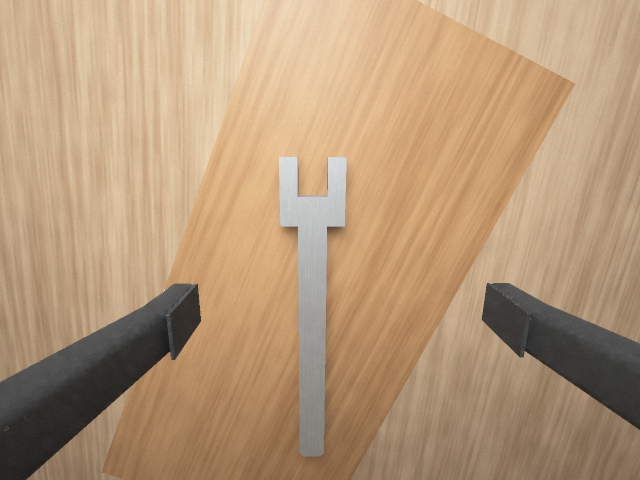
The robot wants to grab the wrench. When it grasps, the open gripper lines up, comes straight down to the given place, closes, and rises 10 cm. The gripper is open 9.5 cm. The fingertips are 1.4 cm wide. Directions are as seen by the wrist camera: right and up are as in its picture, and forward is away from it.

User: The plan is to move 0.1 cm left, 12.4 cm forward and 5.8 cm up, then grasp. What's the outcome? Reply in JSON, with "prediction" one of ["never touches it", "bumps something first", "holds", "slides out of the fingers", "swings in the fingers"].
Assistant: {"prediction": "swings in the fingers"}

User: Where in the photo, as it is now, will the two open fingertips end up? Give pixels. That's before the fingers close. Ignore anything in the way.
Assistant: (262, 186) and (396, 187)

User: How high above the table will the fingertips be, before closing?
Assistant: 0.3 cm
